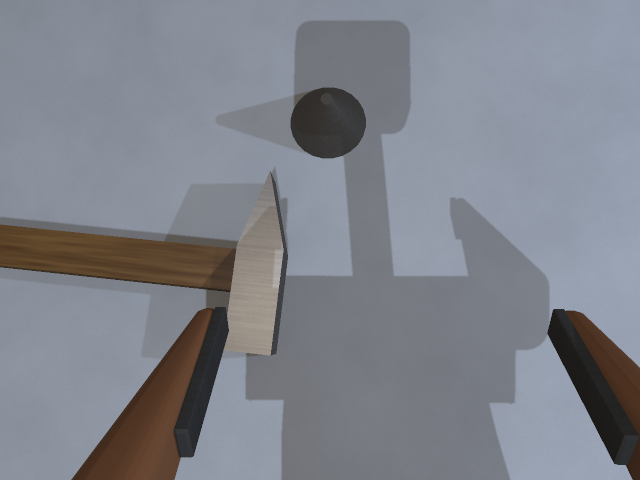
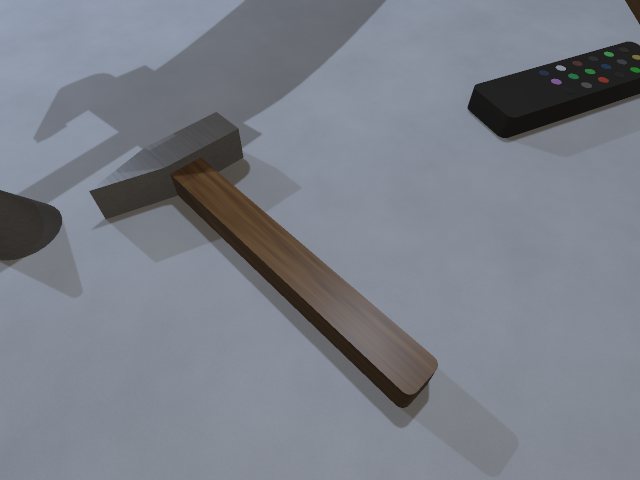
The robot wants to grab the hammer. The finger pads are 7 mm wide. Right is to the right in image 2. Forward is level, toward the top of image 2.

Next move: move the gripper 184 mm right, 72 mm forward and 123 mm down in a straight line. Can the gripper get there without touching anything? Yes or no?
Yes
